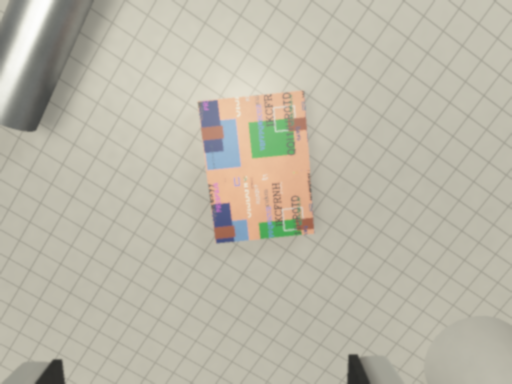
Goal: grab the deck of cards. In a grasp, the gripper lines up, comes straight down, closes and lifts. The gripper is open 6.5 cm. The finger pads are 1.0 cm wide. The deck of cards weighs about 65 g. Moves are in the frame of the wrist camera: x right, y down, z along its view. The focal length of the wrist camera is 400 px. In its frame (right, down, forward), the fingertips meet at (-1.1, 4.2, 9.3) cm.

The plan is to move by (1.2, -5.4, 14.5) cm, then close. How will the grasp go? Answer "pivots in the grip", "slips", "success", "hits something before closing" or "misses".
success

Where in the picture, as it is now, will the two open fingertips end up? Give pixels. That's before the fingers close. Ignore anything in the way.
(202, 173) and (312, 172)

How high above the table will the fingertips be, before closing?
0.8 cm

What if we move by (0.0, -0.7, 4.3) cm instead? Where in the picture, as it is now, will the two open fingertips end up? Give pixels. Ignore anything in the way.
(126, 297) and (318, 295)

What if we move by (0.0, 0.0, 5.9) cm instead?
(140, 303) and (311, 301)
